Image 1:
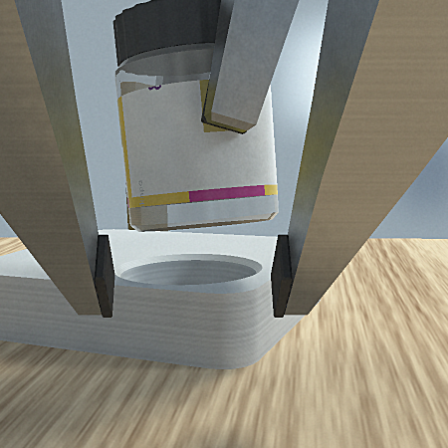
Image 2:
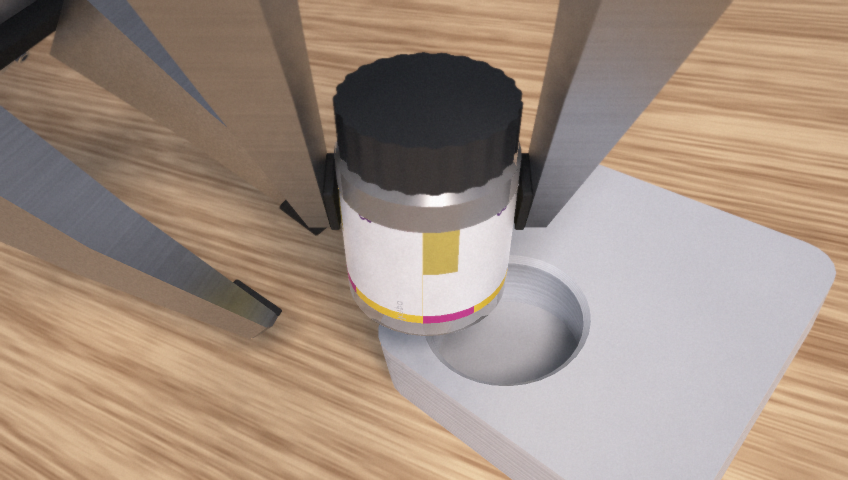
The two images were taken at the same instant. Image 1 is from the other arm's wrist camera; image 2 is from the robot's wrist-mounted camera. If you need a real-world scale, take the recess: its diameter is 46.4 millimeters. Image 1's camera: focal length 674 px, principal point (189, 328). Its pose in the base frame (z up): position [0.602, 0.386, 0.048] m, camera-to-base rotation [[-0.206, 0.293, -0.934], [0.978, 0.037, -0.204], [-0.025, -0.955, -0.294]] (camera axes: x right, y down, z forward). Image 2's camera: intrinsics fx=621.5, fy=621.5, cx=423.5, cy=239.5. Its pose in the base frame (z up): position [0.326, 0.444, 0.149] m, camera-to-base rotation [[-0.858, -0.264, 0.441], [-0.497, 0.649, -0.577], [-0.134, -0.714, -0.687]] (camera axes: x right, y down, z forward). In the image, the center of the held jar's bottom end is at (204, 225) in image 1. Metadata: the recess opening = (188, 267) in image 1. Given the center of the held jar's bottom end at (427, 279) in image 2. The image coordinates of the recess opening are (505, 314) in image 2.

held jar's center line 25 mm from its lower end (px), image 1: (197, 140)
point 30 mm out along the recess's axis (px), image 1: (185, 177)
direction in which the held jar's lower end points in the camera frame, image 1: [0.09, 0.98, 0.18]
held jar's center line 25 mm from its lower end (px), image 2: (427, 212)
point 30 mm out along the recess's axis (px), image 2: (500, 244)
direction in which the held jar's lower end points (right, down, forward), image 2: [0.00, 0.74, 0.68]
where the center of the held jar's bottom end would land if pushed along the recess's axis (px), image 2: (434, 317)
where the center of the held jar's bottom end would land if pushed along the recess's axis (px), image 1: (205, 281)

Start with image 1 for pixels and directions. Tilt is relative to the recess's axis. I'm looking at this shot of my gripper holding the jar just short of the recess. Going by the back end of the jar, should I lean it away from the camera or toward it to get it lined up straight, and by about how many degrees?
Toward the camera, 7°

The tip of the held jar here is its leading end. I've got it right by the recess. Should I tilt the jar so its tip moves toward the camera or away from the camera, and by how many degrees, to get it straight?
Tip away from the camera, 7°

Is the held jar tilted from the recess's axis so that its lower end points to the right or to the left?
right

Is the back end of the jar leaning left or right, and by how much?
Left, 4°

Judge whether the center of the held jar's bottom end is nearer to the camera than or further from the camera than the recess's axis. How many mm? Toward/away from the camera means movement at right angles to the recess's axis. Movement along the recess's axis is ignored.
20.8 mm nearer

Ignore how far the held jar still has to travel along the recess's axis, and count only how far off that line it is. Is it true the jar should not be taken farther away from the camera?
No

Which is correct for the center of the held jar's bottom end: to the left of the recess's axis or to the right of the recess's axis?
right

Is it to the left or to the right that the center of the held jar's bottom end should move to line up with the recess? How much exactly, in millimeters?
5.7 mm left
